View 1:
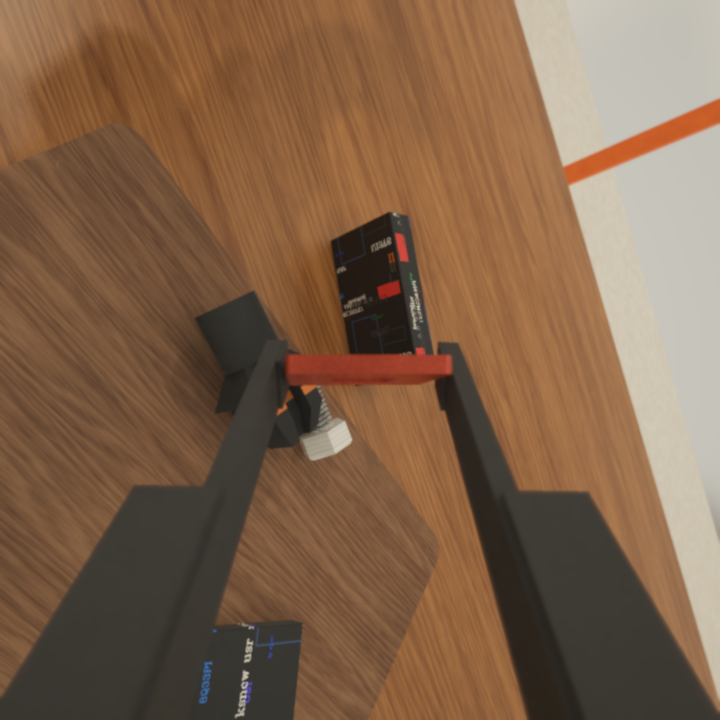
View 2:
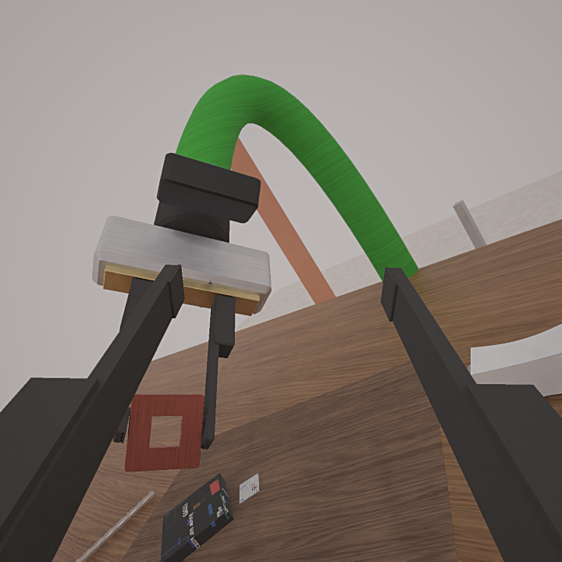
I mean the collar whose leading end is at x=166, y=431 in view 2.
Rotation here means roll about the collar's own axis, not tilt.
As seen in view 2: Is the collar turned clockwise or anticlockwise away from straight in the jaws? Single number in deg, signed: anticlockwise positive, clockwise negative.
6

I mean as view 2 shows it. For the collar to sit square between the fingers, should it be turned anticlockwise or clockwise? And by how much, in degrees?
6 degrees clockwise

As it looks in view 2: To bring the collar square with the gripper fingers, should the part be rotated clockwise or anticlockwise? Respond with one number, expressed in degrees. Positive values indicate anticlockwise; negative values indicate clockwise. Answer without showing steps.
-6
